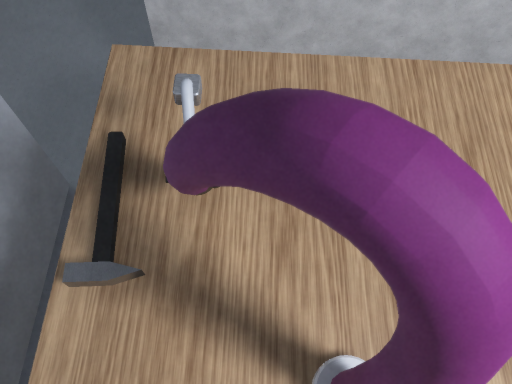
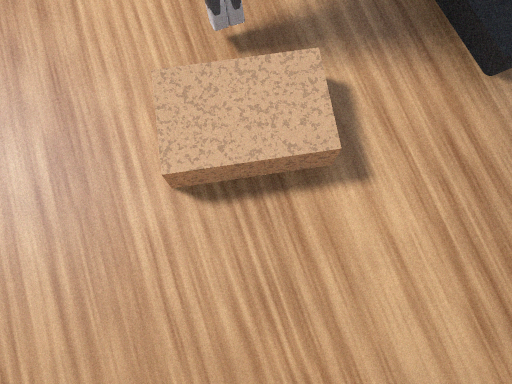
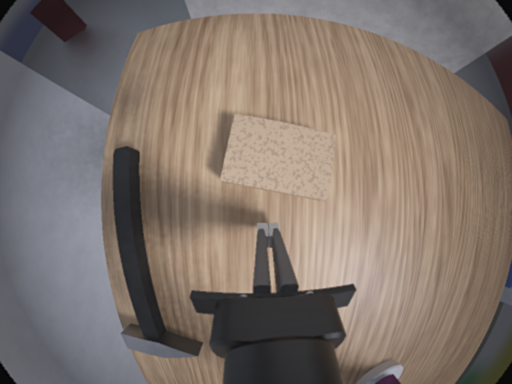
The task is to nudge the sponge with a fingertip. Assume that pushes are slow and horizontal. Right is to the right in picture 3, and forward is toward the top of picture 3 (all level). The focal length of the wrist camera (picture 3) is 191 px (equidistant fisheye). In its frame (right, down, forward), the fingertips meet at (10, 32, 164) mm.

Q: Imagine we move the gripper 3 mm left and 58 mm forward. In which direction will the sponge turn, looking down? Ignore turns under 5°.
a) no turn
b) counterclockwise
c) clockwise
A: c
